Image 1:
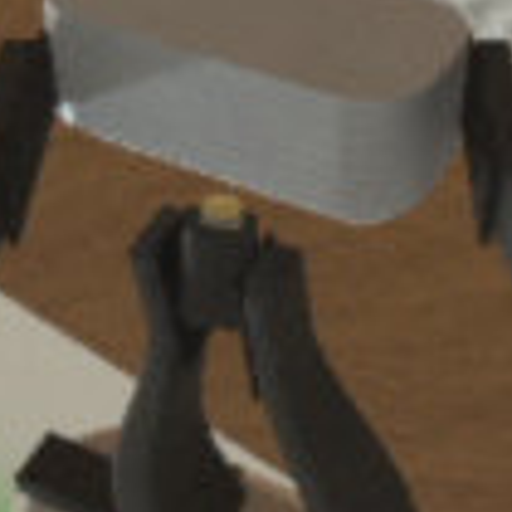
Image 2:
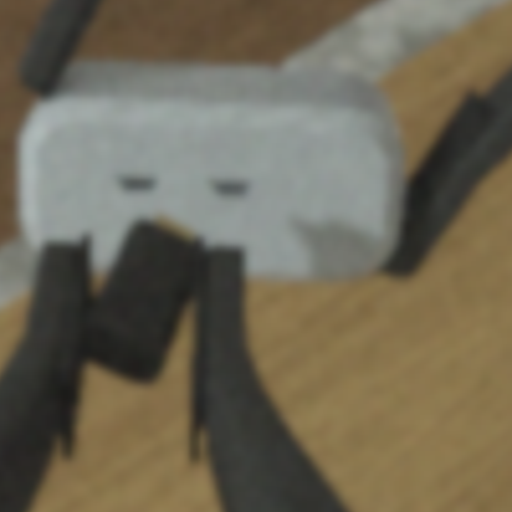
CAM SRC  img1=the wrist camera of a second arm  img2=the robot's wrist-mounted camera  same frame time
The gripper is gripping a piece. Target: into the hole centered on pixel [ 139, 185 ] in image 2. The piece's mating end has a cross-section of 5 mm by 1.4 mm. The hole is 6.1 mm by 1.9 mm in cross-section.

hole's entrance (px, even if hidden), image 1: [184, 118]
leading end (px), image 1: [223, 200]
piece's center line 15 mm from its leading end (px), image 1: [218, 270]
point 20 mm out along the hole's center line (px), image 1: [189, 244]
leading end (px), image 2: [174, 225]
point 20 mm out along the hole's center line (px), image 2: [123, 252]
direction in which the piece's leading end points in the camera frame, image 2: [0.21, -0.55, 0.81]
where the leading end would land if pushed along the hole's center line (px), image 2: [180, 190]
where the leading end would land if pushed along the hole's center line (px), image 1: [222, 128]

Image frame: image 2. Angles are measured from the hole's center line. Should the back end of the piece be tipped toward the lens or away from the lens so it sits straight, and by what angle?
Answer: Toward the lens, 11°

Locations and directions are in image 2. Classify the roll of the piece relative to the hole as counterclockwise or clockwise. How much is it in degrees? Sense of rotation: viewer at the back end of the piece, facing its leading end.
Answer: Unclear from this view: somewhere between 38° clockwise and 5° clockwise. A closer look or another angle would help.

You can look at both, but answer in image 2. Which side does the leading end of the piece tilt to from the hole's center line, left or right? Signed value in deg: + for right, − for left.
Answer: 8

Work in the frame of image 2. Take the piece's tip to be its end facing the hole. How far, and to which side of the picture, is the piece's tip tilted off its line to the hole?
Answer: 8° to the right

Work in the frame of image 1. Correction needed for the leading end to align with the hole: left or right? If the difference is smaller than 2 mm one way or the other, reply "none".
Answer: left

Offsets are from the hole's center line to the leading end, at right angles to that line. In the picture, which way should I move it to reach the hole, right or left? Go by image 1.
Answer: left
